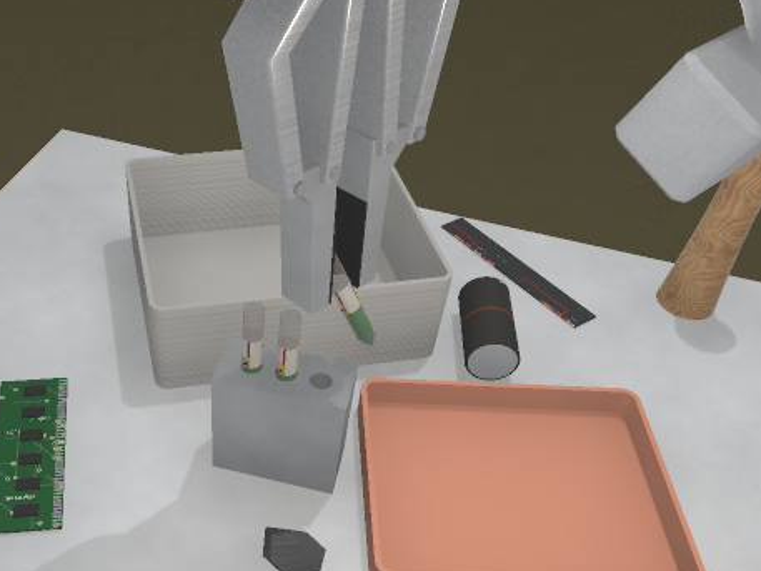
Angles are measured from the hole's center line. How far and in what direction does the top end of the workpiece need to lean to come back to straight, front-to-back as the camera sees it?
14.8° away from the camera

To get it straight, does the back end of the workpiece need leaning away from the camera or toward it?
Away from the camera

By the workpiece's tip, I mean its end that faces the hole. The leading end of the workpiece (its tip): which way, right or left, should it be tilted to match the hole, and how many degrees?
Left, 22.8°

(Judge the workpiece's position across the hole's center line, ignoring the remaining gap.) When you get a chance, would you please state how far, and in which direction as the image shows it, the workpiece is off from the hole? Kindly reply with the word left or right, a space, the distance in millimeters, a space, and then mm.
right 17.9 mm

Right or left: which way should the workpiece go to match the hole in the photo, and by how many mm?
Left, 17.9 mm

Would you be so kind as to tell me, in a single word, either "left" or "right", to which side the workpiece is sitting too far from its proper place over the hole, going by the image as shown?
right

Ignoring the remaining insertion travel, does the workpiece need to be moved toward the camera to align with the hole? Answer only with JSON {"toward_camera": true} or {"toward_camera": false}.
{"toward_camera": true}

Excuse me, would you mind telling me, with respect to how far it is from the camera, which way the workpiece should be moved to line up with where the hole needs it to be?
Nearer the camera

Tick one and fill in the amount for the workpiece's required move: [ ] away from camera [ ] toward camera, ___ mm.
Toward camera, 20.8 mm
